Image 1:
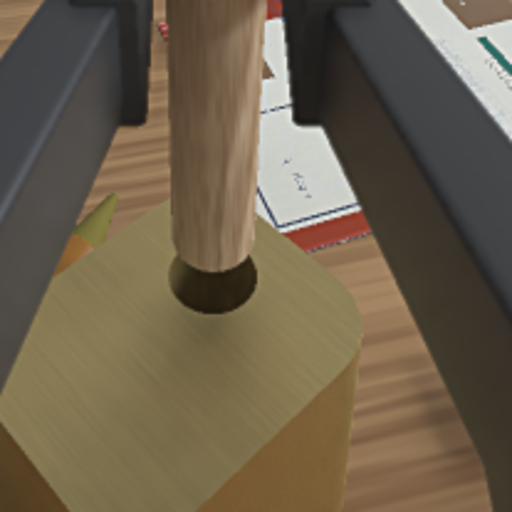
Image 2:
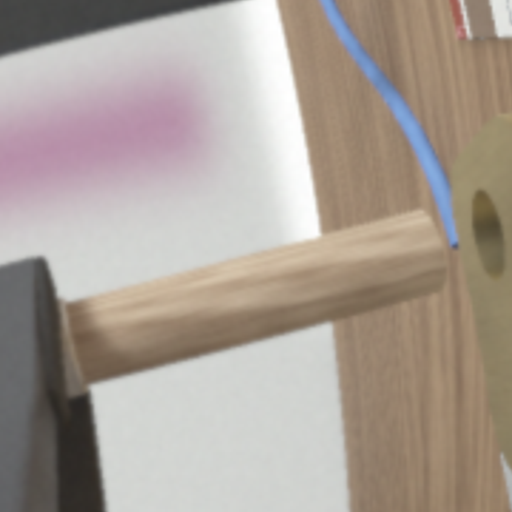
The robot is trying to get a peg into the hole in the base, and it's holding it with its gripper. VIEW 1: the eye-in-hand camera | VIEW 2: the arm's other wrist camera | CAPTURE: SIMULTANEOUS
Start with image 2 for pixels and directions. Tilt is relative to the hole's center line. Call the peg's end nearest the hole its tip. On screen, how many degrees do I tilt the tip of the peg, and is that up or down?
3.7°, down
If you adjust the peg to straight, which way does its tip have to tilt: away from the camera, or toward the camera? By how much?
Toward the camera, 5.4 degrees
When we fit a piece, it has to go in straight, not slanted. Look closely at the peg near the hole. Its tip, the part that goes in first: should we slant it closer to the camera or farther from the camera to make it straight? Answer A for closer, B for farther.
A
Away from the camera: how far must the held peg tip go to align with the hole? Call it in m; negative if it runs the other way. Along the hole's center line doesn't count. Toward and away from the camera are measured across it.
0.0007
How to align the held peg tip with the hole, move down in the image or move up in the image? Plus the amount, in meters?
Up, 0.0005 m
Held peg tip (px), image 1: x=213, y=233
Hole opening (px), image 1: x=212, y=275
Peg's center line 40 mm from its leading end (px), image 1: x=215, y=53
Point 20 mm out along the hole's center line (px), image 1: x=213, y=186
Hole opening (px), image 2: x=487, y=235
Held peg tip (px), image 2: x=428, y=250
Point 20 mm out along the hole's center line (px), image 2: x=370, y=258
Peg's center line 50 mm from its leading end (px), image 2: x=118, y=333
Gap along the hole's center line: 0.0106 m
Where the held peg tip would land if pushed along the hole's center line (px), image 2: x=490, y=238
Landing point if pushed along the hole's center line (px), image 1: x=212, y=280
